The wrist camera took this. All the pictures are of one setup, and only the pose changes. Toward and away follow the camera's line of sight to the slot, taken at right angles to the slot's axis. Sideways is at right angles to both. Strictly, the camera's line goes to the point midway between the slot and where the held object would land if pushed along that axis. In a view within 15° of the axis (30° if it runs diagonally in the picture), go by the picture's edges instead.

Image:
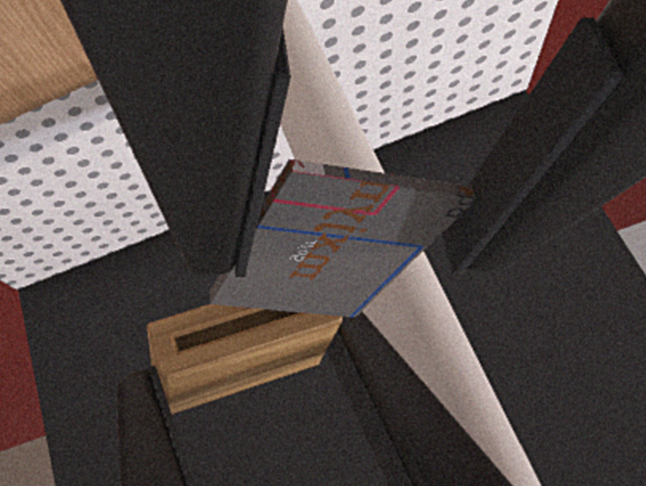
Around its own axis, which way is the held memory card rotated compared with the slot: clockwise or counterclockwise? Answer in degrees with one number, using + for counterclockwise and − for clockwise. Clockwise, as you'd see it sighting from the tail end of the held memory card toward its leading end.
-17
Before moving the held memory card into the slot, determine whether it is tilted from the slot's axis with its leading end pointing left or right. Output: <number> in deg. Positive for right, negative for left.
-13
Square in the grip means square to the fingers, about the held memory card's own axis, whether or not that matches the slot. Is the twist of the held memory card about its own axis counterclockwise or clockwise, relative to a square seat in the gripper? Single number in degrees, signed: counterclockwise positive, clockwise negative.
0
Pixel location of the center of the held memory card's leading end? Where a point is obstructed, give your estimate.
(283, 305)
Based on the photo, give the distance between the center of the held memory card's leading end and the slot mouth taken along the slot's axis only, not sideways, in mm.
9.7 mm

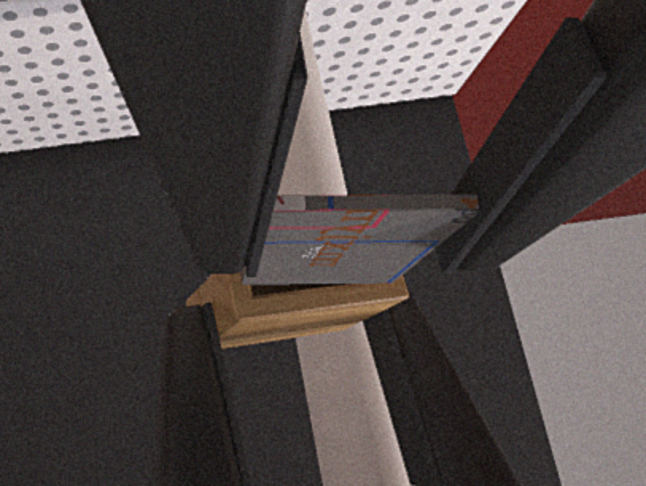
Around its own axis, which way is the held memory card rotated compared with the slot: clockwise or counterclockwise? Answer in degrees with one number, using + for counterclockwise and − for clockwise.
-10
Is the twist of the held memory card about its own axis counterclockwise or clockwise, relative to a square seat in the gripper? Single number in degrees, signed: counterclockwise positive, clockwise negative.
-1
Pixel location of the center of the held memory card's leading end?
(316, 277)
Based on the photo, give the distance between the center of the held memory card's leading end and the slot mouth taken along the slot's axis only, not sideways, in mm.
3.2 mm

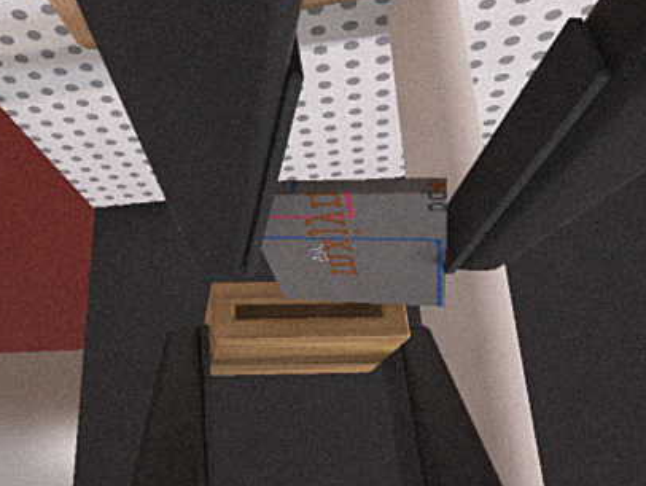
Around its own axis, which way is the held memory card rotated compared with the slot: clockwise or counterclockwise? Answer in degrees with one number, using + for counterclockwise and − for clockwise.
-12
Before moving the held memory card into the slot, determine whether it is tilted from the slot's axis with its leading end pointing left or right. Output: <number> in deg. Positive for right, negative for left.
20
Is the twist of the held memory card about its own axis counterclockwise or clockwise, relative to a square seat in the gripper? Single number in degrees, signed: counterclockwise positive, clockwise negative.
-13
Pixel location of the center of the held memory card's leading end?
(362, 296)
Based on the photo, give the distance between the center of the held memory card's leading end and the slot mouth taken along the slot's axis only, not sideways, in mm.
6.2 mm

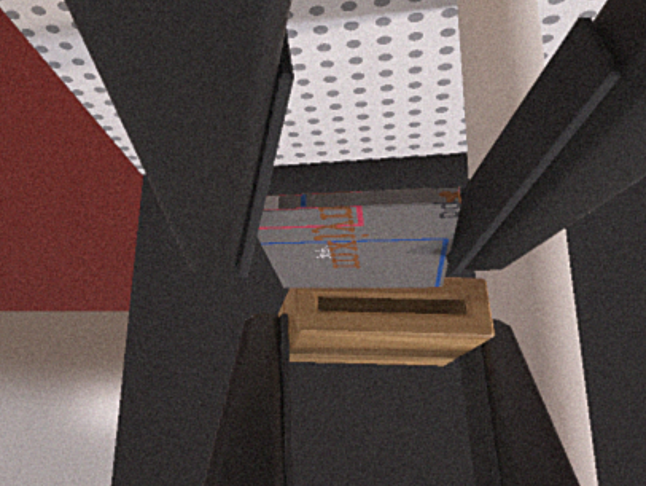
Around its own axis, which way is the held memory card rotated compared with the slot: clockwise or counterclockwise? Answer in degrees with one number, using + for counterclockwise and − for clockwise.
-3
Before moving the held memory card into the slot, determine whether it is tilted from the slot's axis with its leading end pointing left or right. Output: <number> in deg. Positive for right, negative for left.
16
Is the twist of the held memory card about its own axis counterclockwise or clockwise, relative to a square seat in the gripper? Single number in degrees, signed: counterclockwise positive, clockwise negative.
-6
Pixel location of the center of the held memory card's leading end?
(360, 281)
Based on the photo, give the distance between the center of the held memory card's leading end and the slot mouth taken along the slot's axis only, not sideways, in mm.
6.4 mm

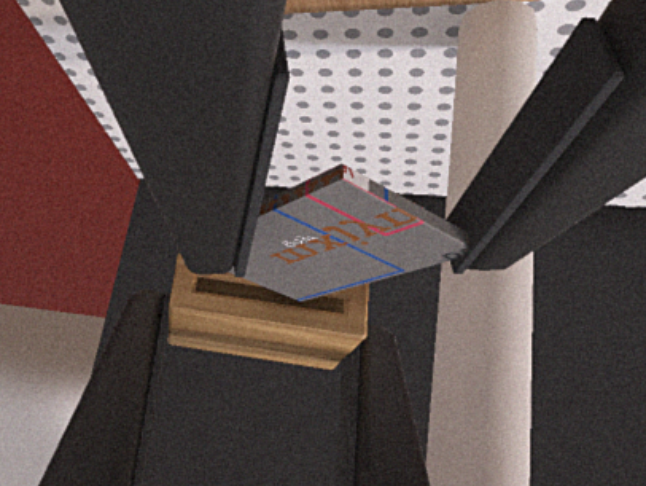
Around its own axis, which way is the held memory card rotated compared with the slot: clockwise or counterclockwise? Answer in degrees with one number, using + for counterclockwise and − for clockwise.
0
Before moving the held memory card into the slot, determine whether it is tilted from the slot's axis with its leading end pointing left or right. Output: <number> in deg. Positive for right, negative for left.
-31
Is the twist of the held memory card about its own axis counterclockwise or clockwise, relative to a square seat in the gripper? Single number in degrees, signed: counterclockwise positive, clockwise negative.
-12
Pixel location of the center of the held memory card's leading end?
(243, 272)
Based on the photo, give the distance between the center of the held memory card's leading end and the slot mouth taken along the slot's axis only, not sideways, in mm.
6.9 mm
